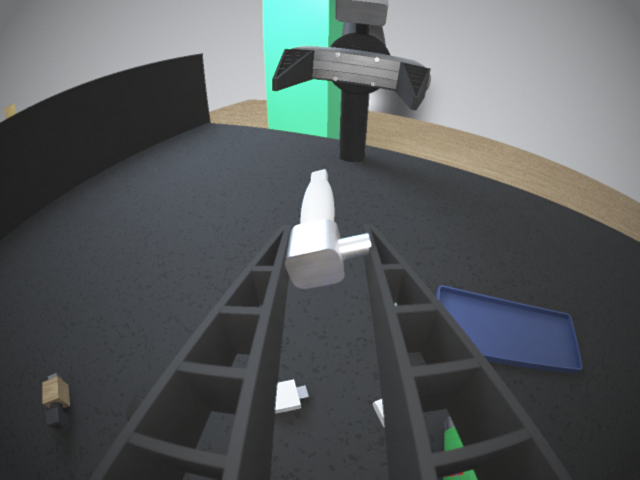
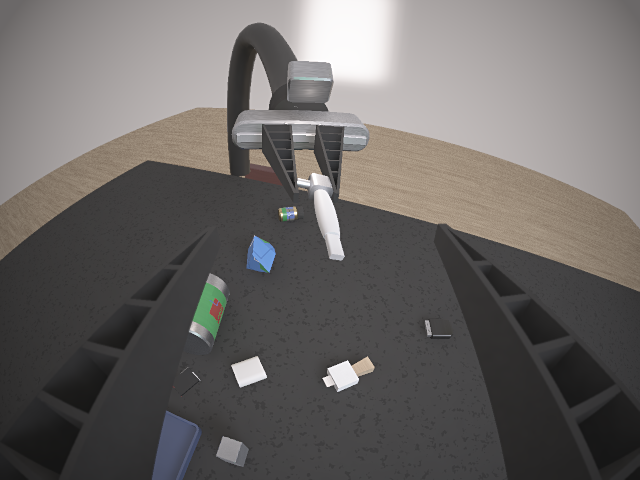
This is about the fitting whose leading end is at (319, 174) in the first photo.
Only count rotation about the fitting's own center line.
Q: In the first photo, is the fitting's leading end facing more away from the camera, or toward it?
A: away
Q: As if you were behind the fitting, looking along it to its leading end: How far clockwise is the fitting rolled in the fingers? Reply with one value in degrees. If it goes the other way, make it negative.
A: -14
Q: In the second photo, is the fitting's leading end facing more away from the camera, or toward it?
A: toward
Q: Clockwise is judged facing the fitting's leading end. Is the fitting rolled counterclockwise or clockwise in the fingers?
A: clockwise
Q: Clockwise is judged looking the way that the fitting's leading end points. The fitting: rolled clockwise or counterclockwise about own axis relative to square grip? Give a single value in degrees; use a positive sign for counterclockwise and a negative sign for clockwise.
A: 14
